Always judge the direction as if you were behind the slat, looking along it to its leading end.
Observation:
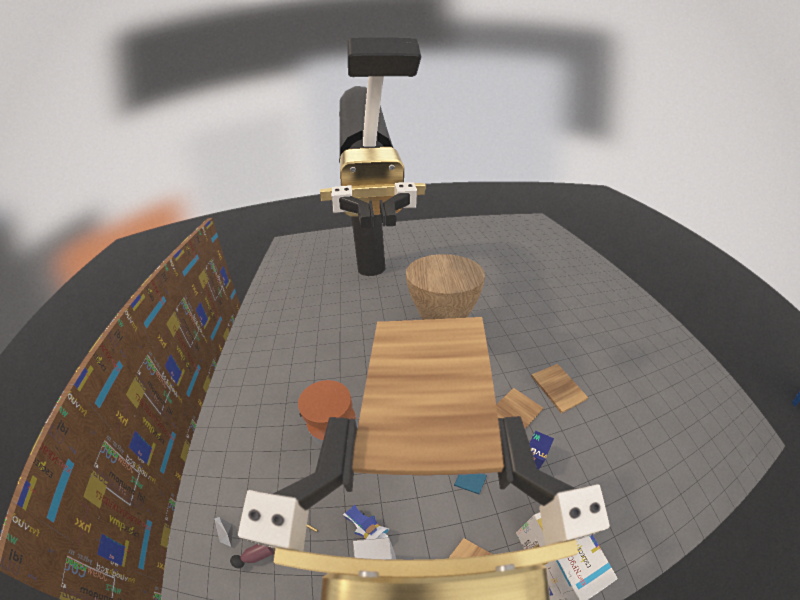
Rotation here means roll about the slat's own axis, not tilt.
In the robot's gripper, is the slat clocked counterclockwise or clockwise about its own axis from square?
Counterclockwise
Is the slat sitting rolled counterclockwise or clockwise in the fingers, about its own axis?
Counterclockwise
